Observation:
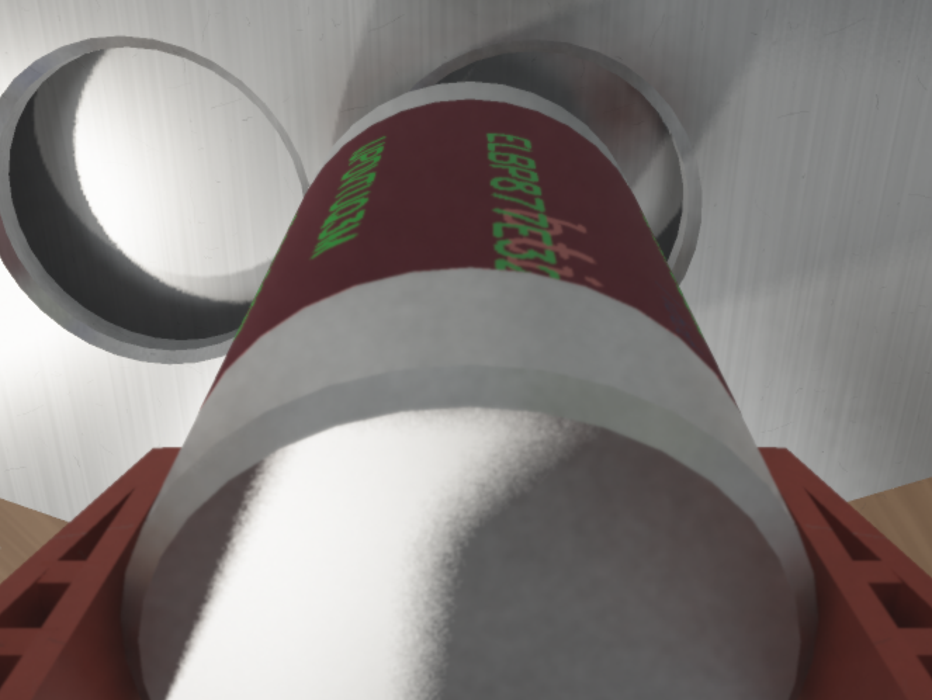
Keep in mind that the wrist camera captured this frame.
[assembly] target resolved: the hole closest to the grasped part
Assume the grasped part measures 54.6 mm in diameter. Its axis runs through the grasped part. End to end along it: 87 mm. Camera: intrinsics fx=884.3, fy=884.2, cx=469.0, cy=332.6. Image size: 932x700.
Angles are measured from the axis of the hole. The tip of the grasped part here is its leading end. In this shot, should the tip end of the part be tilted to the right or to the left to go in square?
It should be tilted to the right.

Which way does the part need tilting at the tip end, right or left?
Right

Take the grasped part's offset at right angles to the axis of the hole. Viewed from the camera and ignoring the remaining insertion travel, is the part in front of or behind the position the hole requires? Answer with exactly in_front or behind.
behind

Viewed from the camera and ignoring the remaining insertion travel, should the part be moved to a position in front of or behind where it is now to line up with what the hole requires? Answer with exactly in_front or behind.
in_front

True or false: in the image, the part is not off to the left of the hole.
False

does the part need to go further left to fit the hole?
no

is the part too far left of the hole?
yes

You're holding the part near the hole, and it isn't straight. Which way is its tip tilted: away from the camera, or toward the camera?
toward

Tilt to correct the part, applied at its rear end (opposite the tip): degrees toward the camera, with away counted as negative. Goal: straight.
4°

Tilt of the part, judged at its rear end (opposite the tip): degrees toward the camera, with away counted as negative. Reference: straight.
-4°
